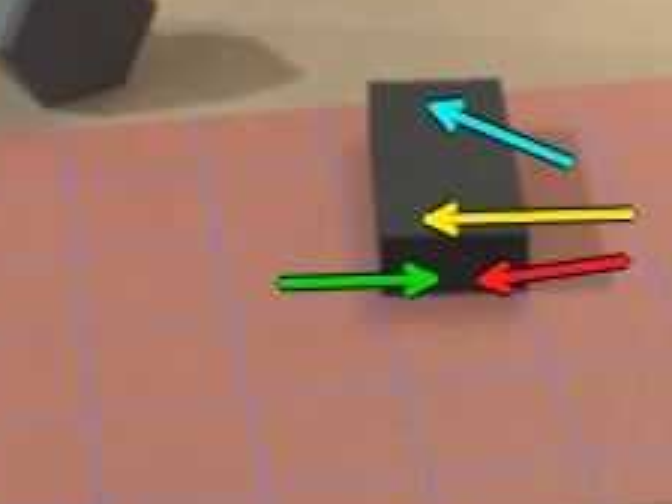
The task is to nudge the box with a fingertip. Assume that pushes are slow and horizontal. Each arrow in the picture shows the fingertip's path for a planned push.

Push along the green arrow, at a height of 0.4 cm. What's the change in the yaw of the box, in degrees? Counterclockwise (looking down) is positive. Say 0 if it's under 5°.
22
